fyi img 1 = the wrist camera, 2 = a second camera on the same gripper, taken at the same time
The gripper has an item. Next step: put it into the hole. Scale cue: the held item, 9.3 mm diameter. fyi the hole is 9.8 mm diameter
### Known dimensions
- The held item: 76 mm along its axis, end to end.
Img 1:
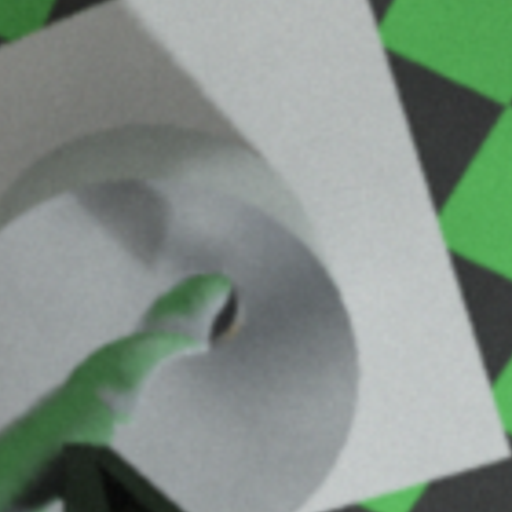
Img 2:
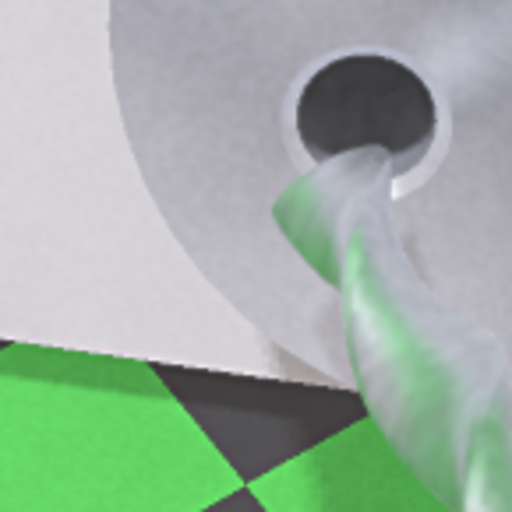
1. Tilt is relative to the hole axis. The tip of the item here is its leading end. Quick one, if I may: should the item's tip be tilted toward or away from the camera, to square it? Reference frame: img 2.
Away
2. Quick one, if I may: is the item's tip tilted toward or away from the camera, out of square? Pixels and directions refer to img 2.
Toward
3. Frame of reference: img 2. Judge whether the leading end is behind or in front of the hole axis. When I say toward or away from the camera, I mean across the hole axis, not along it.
Behind
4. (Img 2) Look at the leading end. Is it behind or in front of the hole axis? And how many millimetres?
2.7 mm behind
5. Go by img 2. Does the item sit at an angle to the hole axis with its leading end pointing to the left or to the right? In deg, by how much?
19 degrees left
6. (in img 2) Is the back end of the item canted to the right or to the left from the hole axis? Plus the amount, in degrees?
19 degrees right
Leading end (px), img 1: [208, 299]
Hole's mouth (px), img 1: [201, 310]
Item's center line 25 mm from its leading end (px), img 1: [137, 365]
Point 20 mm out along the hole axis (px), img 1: [206, 365]
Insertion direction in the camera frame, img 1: [0.14, -0.39, 0.91]
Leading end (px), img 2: [331, 185]
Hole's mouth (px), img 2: [366, 124]
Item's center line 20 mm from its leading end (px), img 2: [424, 355]
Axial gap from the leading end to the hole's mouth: 5.0 mm
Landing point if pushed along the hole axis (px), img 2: [333, 157]
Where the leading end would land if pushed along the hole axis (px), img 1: [207, 287]
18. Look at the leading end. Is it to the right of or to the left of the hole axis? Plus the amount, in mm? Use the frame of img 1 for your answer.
1.0 mm right
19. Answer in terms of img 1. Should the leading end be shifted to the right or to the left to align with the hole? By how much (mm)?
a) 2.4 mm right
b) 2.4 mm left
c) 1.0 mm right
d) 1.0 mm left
d
